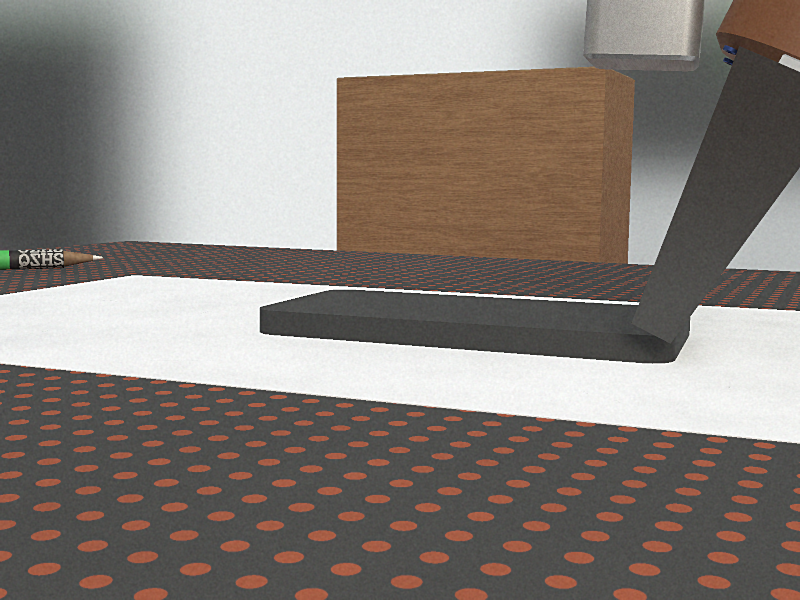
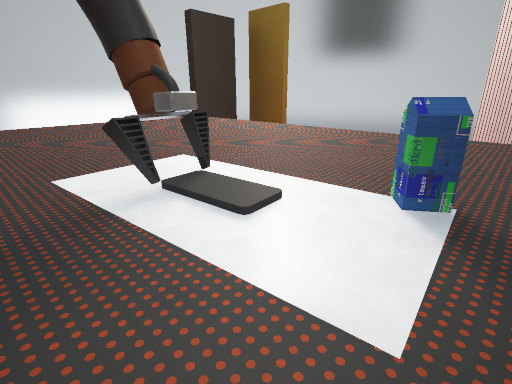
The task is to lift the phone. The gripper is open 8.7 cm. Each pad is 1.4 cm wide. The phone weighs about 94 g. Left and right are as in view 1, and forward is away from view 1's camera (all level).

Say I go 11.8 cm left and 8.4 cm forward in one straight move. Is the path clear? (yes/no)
no
